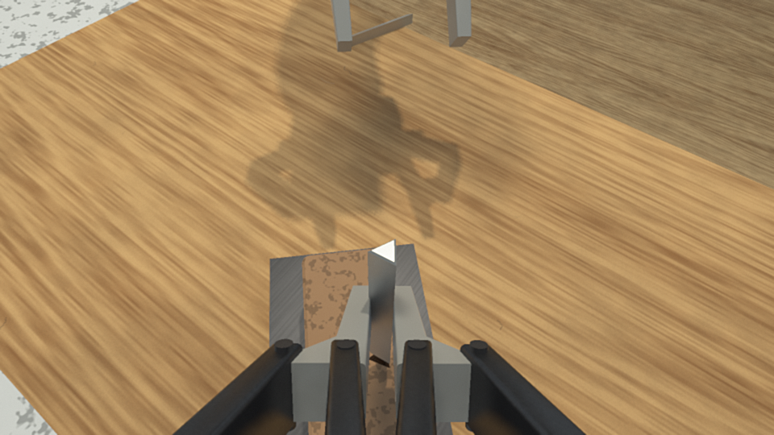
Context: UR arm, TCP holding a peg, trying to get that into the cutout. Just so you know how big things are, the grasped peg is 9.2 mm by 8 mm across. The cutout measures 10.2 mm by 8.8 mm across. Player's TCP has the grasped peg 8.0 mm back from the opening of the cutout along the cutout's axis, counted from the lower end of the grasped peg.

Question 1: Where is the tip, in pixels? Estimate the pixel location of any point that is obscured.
(383, 353)
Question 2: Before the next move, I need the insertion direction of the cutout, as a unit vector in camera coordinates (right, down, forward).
[-0.03, 0.58, 0.82]
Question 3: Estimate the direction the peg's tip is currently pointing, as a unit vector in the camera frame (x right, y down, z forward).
[-0.02, 0.62, 0.79]
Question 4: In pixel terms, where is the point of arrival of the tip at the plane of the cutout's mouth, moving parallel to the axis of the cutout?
(382, 359)
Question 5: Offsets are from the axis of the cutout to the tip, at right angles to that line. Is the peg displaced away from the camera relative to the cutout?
No
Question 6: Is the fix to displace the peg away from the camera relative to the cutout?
Yes
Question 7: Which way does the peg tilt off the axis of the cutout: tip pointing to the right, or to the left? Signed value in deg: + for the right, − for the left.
1
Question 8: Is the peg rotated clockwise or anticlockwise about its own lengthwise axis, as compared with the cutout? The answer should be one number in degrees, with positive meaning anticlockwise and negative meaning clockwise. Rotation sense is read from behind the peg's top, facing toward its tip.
-8
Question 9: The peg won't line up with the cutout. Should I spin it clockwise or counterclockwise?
Spin it 8° counterclockwise.
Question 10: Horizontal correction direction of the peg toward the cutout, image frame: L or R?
L
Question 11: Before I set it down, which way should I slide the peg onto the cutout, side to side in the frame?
Left
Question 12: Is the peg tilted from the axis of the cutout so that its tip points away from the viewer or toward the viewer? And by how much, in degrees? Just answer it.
3° toward
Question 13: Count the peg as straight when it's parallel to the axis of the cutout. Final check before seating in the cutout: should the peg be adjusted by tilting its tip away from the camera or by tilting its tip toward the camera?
It should be adjusted by tilting its tip 3° away from the camera.
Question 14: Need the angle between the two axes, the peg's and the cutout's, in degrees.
3
